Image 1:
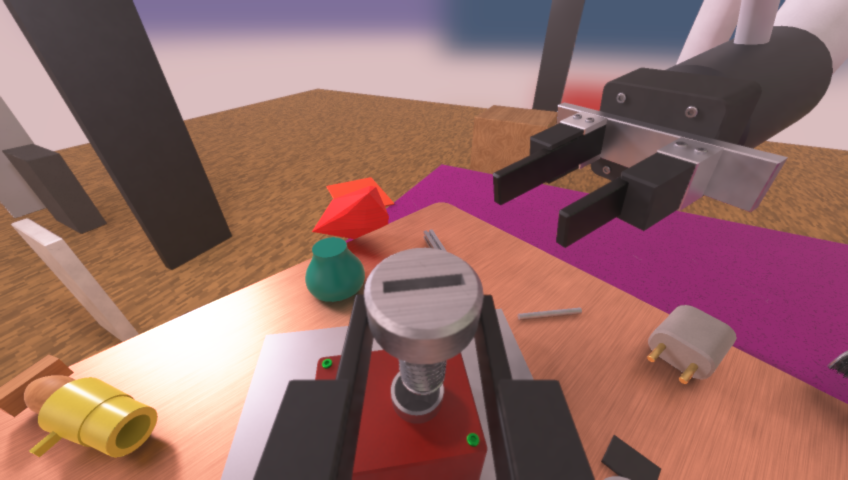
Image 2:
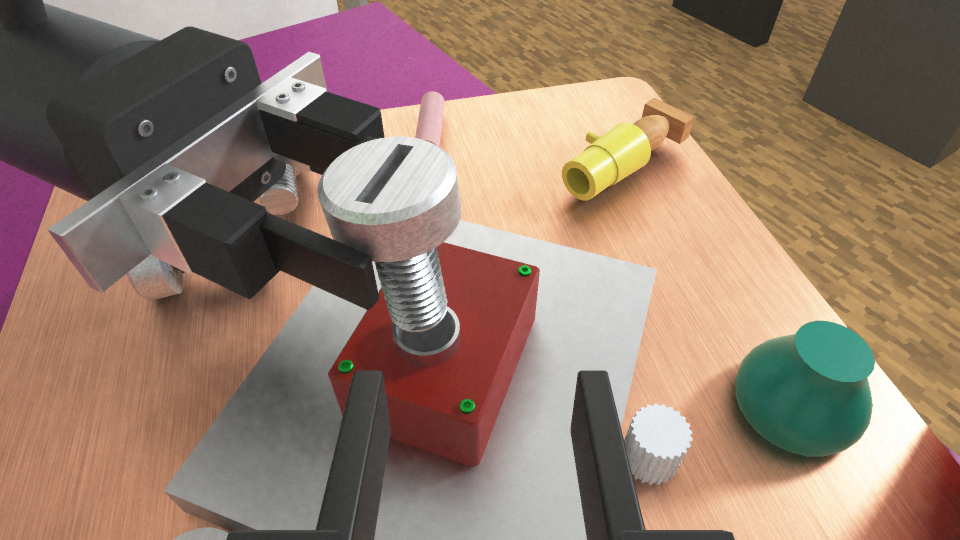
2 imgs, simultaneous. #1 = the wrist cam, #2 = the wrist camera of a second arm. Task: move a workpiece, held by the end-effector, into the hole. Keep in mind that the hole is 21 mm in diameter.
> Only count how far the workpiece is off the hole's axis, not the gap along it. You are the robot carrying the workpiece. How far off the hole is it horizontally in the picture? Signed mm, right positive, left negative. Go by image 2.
-1.6 mm
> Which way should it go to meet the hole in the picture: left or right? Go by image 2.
Right
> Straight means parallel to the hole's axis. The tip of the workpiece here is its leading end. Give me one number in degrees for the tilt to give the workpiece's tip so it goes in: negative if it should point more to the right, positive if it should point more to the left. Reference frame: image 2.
+4°
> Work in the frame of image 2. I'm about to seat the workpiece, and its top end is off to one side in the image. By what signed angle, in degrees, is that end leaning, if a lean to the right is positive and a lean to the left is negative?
-4°
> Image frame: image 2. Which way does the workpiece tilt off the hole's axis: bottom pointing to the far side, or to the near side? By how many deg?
3° to the near side
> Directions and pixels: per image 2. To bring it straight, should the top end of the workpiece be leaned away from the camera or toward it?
Lean it 3 degrees toward the camera.
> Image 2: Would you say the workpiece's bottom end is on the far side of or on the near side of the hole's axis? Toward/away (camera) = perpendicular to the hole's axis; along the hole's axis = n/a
Near side
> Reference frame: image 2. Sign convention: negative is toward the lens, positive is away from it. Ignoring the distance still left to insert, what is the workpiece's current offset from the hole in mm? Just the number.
-2.0
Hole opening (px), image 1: (417, 388)
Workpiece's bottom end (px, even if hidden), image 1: (422, 373)
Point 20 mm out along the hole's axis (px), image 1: (416, 362)
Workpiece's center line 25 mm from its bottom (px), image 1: (423, 341)
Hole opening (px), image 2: (426, 327)
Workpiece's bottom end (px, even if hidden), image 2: (419, 310)
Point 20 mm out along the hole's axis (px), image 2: (421, 291)
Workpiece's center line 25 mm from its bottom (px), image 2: (406, 258)
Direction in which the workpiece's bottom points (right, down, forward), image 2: [0.08, 0.70, 0.71]
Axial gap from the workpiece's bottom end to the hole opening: 12.3 mm
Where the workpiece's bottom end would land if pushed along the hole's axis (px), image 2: (422, 332)
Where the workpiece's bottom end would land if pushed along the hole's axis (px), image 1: (422, 388)
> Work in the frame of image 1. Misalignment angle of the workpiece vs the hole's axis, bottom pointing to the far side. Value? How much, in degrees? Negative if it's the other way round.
5
